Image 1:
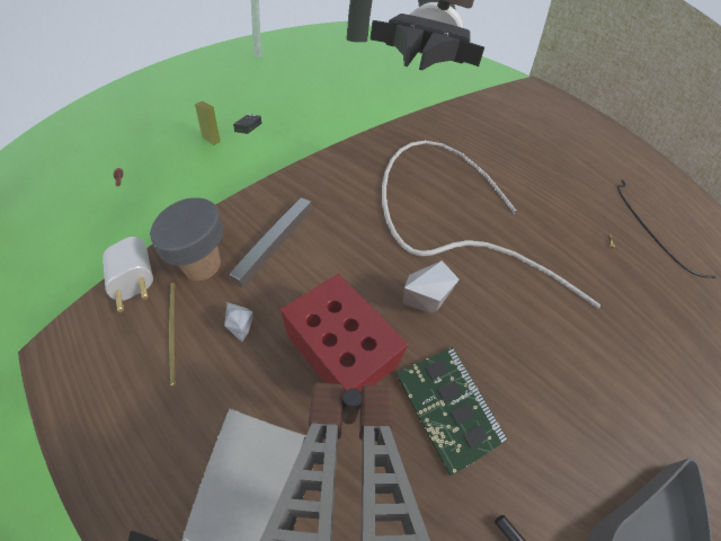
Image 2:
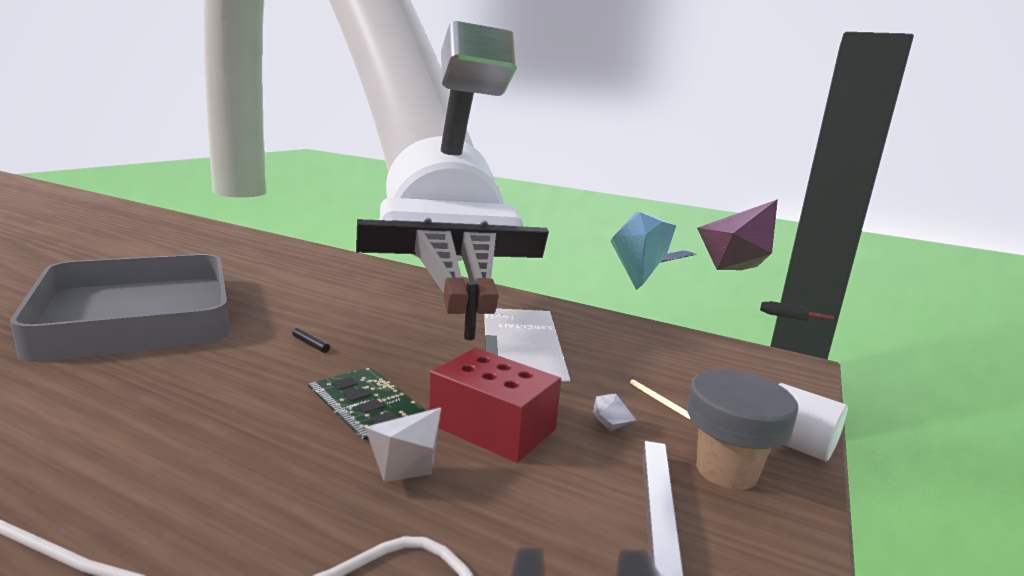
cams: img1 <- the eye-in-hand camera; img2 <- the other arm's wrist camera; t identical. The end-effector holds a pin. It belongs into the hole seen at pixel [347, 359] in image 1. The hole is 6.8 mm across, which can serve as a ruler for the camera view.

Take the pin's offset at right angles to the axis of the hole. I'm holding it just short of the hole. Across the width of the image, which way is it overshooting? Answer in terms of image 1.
To the right.
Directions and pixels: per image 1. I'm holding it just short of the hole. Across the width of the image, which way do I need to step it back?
To the left.
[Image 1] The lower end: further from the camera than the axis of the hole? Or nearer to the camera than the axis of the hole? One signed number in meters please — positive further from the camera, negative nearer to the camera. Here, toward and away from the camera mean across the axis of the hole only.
-0.0256
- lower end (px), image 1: [348, 417]
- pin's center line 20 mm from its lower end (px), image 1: [351, 405]
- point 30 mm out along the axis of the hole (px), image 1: [350, 327]
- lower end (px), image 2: [469, 338]
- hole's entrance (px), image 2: [483, 359]
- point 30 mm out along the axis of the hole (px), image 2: [486, 303]
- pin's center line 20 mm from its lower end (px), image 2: [471, 303]
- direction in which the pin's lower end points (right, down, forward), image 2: [-0.07, 0.94, 0.33]
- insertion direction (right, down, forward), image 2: [-0.07, 0.94, 0.32]
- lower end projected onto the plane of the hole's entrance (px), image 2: [469, 338]
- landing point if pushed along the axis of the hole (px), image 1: [348, 417]
